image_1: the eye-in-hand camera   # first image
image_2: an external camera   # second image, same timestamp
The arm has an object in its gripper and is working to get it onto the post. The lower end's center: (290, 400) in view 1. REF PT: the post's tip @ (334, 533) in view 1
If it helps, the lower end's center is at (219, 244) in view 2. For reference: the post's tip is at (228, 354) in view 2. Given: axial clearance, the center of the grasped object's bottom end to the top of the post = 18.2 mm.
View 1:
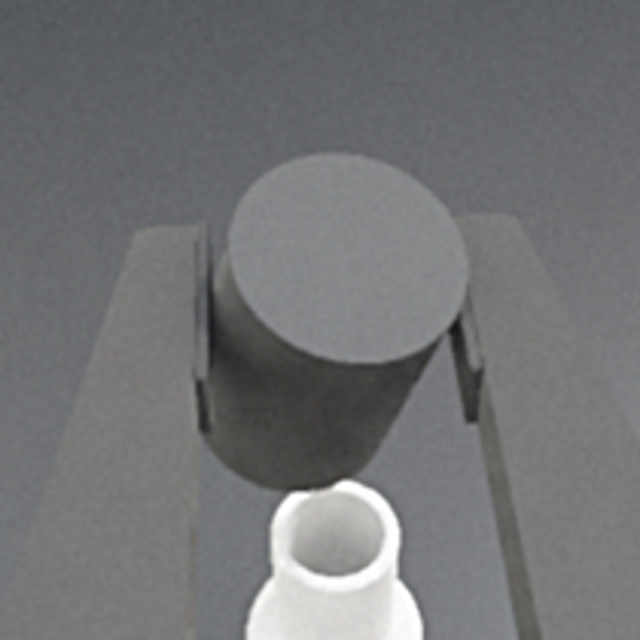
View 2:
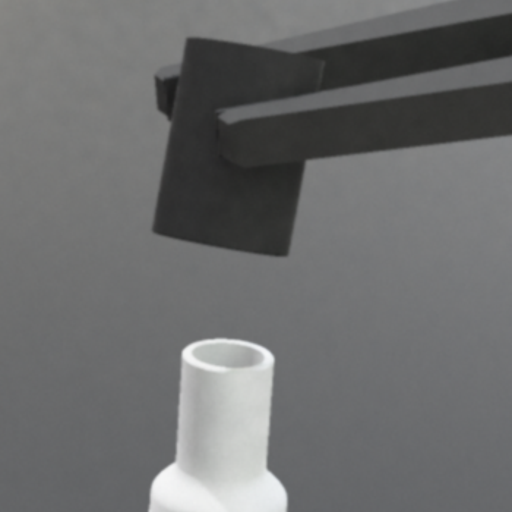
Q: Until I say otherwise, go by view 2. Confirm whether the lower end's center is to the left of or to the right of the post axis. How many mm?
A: left, 2.2 mm
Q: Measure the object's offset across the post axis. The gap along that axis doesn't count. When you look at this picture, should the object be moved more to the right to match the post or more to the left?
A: right
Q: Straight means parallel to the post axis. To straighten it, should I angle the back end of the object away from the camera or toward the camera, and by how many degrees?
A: Toward the camera, 14 degrees
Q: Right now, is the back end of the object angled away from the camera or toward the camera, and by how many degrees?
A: Away from the camera, 14 degrees
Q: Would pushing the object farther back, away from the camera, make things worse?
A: No
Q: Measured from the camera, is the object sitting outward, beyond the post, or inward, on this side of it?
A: Inward
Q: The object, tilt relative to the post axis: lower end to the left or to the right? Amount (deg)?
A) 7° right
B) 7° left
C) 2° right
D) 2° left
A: B
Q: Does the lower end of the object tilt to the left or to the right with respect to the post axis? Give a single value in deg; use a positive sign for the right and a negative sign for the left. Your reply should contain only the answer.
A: -7
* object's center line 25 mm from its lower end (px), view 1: (343, 269)
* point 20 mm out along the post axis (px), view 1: (335, 421)
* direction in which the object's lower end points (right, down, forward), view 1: [-0.15, 0.50, 0.85]
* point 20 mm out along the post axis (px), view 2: (237, 222)
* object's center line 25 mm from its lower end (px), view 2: (251, 67)
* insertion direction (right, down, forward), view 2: [-0.04, 0.96, 0.29]
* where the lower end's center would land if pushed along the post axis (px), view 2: (211, 366)
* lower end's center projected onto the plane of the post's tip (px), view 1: (294, 502)
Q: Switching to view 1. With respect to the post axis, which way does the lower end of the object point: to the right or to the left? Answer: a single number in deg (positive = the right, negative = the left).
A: -11
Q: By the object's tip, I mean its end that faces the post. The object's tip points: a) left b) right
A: a
